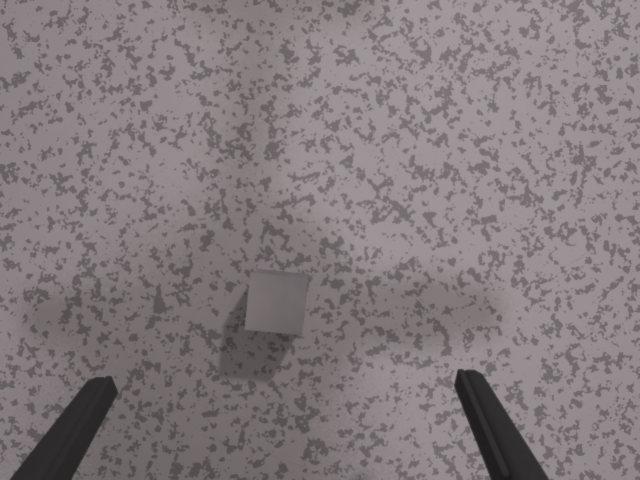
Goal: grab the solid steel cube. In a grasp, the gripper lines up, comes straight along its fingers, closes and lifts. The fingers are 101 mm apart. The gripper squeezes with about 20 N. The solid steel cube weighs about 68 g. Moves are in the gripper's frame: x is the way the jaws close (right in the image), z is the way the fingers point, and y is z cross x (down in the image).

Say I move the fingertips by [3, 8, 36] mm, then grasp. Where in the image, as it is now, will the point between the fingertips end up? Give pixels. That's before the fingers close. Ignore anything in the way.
[301, 319]

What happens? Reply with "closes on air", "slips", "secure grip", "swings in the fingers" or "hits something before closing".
secure grip
